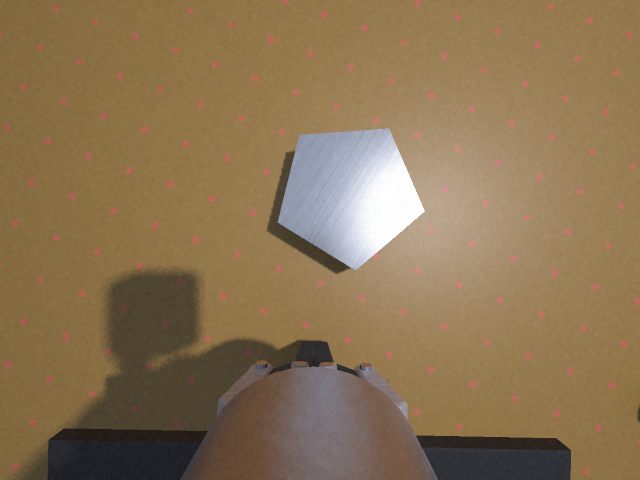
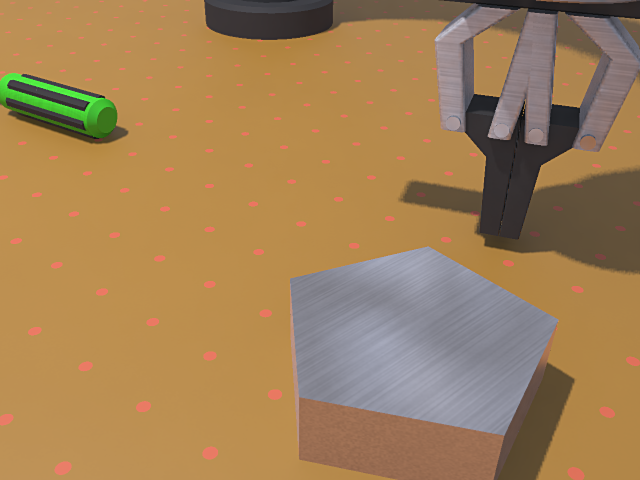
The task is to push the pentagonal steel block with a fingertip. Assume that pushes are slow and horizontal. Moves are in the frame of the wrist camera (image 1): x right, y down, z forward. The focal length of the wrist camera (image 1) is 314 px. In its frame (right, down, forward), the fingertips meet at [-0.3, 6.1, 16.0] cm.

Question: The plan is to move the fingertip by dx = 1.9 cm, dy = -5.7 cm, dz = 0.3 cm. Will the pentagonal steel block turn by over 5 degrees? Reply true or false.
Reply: true
